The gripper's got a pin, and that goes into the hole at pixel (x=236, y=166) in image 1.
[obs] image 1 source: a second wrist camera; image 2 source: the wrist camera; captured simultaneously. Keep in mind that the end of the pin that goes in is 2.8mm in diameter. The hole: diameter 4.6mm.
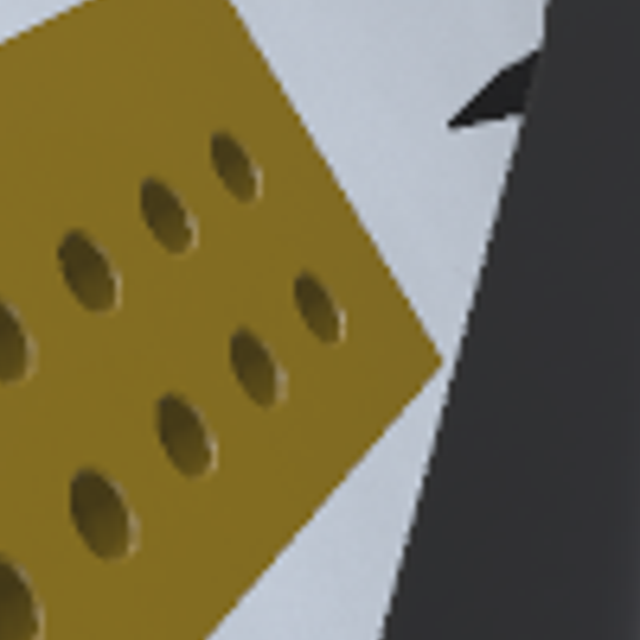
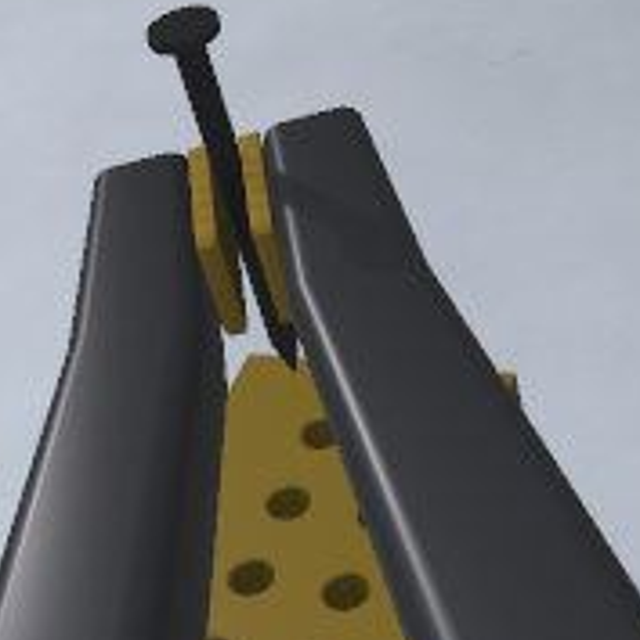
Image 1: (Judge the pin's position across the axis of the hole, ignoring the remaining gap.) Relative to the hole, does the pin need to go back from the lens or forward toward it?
Back from the lens, 7 mm.

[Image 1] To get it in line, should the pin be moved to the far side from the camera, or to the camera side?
To the far side from the camera, 7 mm.

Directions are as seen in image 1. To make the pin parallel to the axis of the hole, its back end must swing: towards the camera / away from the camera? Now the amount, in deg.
0.0 degrees

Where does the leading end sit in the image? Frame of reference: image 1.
(449, 127)

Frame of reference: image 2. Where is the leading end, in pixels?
(294, 370)

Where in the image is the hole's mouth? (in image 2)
(322, 432)

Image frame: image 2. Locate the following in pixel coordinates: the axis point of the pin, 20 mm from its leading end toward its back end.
(241, 206)

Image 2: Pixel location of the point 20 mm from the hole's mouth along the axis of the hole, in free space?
(277, 290)

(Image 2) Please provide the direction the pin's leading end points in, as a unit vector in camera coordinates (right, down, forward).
[0.30, 0.84, 0.46]

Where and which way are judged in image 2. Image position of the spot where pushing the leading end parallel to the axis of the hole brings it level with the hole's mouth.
(331, 485)

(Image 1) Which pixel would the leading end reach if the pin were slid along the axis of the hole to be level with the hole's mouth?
(220, 255)
